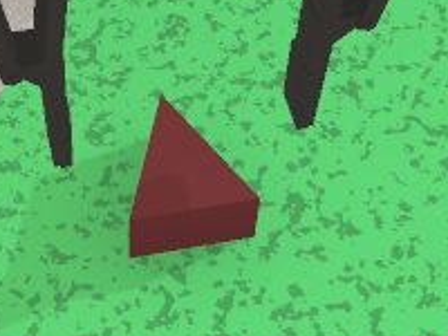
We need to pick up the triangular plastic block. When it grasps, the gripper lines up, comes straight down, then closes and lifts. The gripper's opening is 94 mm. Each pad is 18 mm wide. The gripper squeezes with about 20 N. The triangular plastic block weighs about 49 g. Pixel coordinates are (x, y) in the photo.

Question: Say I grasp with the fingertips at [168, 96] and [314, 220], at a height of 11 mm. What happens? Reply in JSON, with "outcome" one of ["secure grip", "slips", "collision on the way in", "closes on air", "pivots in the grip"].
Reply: {"outcome": "closes on air"}
